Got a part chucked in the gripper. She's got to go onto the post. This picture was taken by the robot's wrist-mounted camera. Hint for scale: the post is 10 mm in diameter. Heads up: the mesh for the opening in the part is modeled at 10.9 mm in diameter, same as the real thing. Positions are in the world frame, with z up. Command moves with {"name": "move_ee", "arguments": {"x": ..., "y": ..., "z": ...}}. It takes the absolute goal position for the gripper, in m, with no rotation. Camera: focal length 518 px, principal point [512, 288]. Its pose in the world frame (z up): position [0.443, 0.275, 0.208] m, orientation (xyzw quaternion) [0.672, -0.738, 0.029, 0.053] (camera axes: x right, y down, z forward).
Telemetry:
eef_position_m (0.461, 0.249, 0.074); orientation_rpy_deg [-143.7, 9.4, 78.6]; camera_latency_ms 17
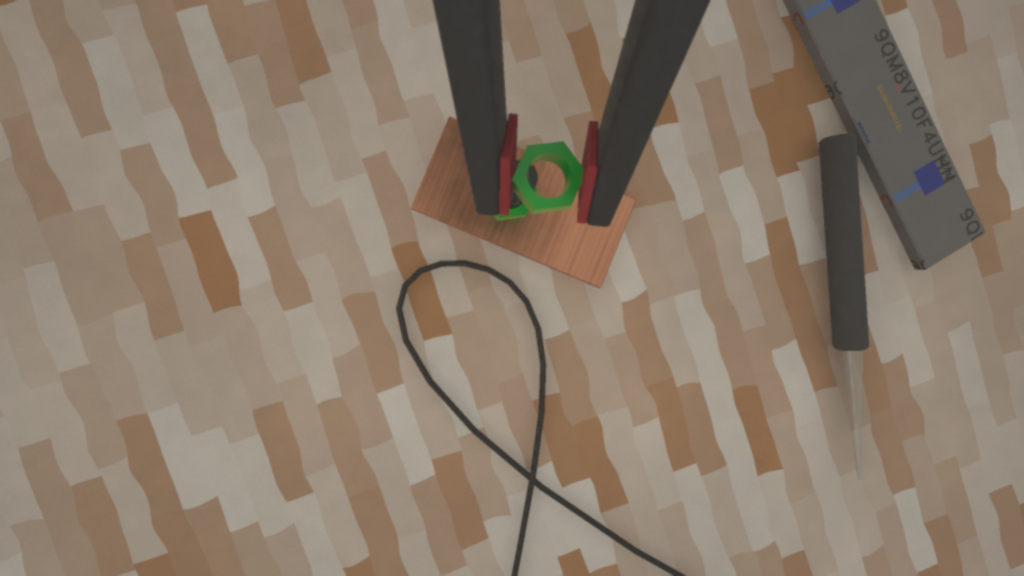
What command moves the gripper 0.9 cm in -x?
{"name": "move_ee", "arguments": {"x": 0.452, "y": 0.249, "z": 0.074}}
